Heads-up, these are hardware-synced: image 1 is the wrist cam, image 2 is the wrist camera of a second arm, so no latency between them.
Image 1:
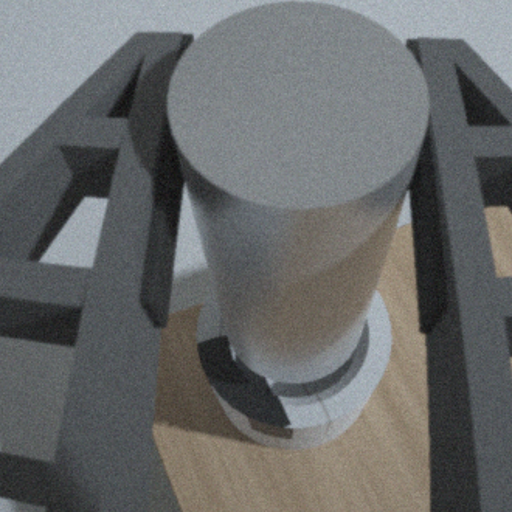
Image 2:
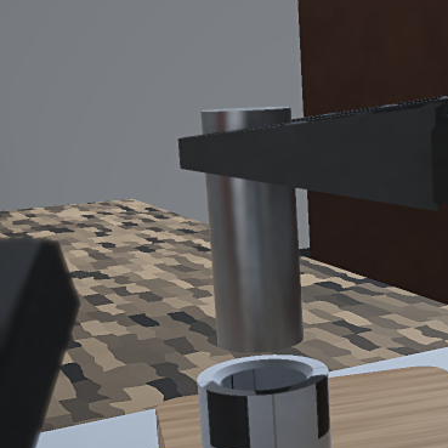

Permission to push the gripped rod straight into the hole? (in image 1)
Yes. It's lined up and straight, so guide it straight in.
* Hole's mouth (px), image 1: (294, 334)
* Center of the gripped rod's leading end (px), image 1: (293, 317)
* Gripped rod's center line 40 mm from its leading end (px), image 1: (297, 138)
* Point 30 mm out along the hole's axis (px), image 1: (296, 242)
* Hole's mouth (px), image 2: (263, 373)
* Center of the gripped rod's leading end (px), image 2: (260, 340)
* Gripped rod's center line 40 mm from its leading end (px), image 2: (247, 137)
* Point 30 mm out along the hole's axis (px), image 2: (254, 225)
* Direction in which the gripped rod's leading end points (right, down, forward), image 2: [0.04, 0.98, 0.18]
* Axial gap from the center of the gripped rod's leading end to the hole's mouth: 7.0 mm
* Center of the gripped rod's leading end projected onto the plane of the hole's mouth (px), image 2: (262, 374)
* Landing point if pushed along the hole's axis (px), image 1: (293, 333)
